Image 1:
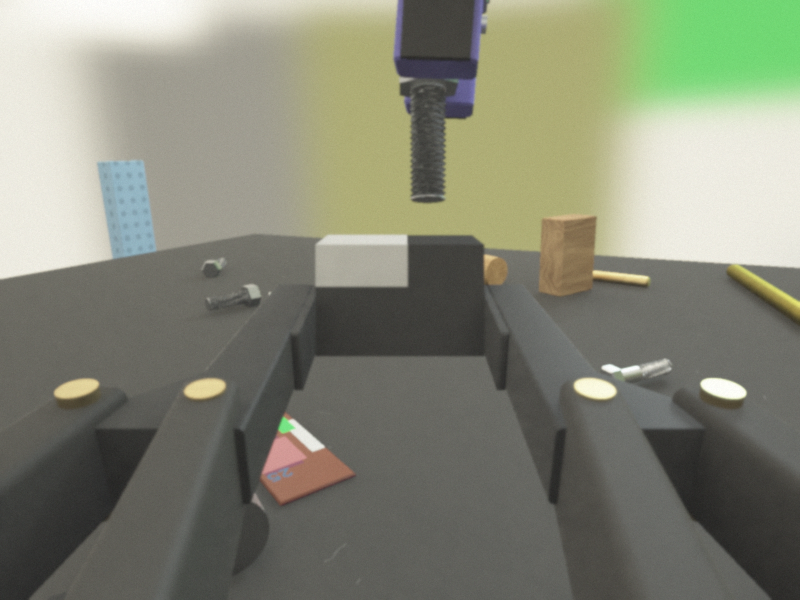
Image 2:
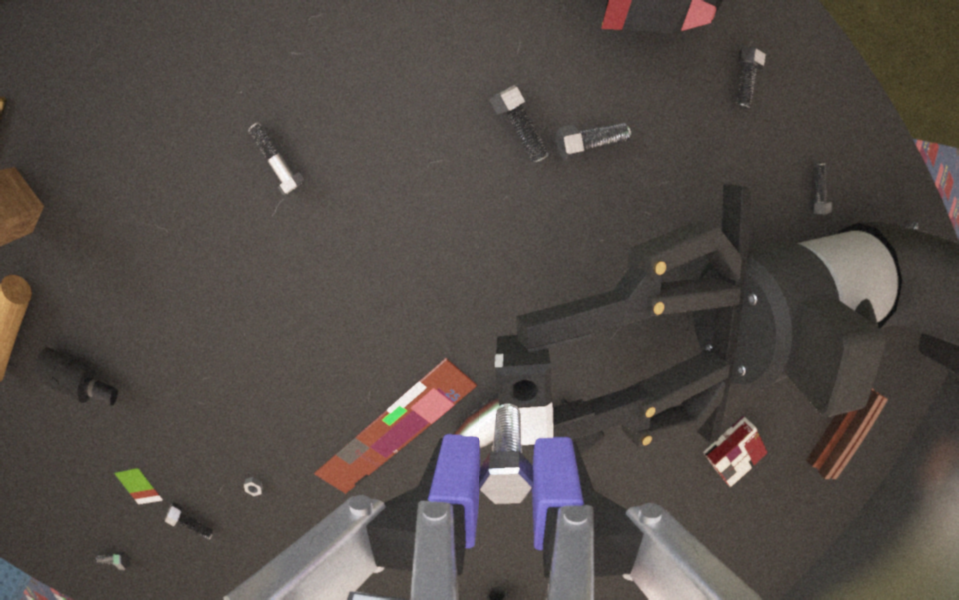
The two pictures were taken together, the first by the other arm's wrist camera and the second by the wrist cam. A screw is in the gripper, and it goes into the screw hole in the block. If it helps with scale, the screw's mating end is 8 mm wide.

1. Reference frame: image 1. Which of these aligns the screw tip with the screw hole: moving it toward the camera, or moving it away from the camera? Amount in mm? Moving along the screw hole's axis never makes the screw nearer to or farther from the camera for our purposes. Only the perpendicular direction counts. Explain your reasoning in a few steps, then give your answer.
Image 1: leading end at x=428, y=200, screw hole at x=437, y=238
Image 2: leading end at x=508, y=413, screw hole at x=525, y=391
Let g be the gap along the axis, d the offset away from image 1's camera, and s the offset to the right in image 1
s ≈ -2.0 mm
In image 1 it looks 8.3 mm out along the axis: 0.99 g - 0.11 d = 8.3
In image 2 it looks -5.2 mm across the axis (right is positive): -1.0 d + 0.03 s = -5.2
Solving: g = 9.0 mm, d = 5.1 mm
Answer: 5.1 mm toward
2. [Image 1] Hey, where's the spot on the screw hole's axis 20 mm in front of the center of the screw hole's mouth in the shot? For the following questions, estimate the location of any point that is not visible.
x=437, y=142
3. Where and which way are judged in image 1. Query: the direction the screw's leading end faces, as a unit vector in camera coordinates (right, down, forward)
[0.00, 1.00, 0.00]
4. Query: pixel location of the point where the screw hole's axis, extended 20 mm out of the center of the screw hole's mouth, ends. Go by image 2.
x=526, y=431
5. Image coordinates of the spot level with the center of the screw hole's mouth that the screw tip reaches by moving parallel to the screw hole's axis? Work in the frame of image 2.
x=509, y=397
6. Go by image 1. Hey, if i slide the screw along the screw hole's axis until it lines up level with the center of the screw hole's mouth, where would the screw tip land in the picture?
x=428, y=241
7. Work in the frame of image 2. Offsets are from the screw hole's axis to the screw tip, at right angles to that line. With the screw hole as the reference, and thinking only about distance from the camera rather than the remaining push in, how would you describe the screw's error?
Further from the camera than the target
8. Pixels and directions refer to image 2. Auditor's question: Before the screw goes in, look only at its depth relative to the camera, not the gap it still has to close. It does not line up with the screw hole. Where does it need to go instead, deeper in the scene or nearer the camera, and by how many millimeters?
Nearer the camera, 2.0 mm
